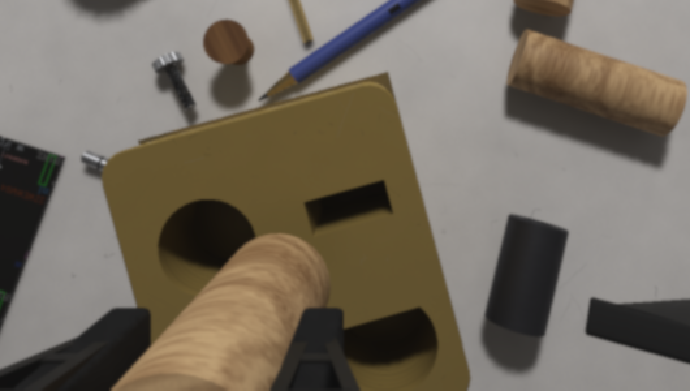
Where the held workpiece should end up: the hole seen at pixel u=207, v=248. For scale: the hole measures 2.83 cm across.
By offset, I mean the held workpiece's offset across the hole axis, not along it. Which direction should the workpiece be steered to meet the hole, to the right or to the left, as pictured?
It should be steered to the left.
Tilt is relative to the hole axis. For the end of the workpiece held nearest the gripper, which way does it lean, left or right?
left
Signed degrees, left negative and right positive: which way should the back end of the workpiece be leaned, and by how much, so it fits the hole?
+3°
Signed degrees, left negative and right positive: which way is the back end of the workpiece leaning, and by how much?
-3°
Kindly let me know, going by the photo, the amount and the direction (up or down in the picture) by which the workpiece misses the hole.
Down, 5 mm
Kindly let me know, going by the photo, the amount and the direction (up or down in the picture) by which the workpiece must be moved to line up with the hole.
Up, 5 mm
